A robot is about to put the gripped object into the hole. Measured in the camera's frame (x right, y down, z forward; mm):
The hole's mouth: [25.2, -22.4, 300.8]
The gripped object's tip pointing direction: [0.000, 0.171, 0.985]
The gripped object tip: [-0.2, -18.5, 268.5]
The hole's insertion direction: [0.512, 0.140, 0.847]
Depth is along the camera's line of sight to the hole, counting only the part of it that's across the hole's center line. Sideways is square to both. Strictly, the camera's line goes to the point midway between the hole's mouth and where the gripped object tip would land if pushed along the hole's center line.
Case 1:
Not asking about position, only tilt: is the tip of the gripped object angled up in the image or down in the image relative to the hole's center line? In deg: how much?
14° down
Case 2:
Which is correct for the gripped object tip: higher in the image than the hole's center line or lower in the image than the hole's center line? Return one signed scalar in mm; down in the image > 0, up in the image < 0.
10.8
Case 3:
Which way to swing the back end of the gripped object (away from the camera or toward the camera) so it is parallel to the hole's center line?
away
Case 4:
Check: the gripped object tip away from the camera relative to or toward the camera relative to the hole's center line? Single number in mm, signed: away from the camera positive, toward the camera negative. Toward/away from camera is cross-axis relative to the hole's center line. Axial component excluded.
1.0
